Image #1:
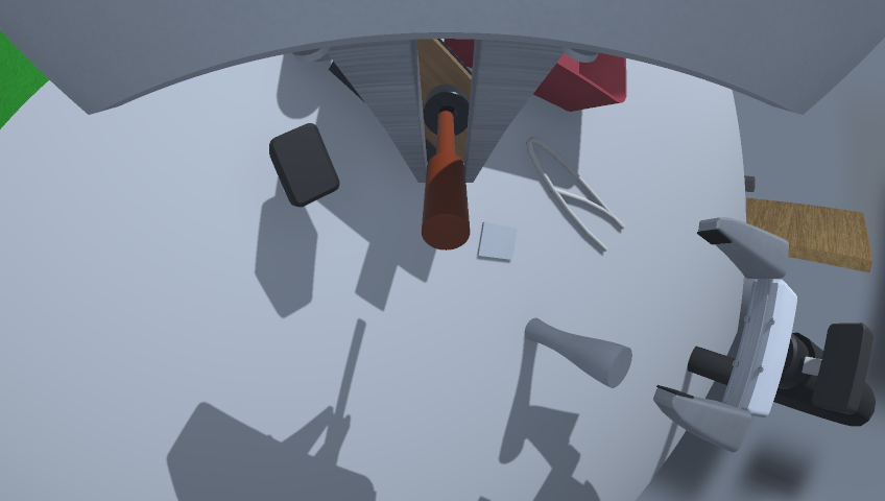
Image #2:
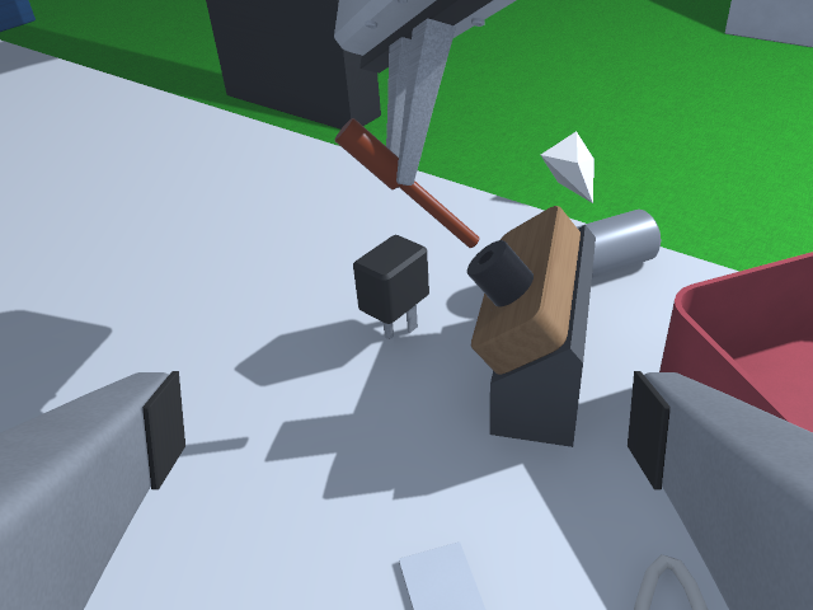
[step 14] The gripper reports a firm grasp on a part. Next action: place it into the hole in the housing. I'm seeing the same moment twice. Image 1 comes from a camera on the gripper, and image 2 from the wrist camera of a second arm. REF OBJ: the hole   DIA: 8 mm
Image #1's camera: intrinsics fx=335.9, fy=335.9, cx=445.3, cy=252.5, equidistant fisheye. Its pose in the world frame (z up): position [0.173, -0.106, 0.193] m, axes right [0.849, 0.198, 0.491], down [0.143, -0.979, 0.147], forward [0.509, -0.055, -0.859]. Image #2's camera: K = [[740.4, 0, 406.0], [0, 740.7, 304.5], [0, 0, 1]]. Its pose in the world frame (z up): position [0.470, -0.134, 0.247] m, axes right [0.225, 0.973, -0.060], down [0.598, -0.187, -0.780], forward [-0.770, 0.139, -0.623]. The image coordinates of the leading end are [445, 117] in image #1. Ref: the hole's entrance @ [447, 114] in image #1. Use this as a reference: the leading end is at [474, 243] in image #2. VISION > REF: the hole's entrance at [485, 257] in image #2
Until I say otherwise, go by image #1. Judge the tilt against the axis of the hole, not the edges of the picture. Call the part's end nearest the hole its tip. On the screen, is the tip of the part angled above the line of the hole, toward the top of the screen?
Yes

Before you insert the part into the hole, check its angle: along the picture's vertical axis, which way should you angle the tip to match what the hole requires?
Down

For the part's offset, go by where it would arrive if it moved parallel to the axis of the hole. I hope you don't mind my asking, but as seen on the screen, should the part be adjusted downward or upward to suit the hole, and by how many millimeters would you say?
Downward, 0.9 mm

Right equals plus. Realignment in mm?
1.0 mm

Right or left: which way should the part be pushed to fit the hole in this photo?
It should be pushed to the right.

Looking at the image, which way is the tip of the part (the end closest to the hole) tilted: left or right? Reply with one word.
right

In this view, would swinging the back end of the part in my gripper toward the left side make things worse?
Yes
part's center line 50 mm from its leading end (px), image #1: [445, 186]
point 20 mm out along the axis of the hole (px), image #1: [449, 128]
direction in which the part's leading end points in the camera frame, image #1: [0.00, -0.71, 0.71]
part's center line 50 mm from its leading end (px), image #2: [382, 163]
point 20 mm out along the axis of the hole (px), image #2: [454, 222]
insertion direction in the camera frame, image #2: [0.65, 0.68, 0.34]
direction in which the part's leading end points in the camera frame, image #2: [0.74, 0.59, 0.34]
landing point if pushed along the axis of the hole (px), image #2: [486, 255]
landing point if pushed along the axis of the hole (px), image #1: [445, 112]

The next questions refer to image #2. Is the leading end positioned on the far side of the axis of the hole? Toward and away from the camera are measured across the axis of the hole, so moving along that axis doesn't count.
yes

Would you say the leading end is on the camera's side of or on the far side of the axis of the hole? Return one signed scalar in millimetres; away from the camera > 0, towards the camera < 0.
1.2
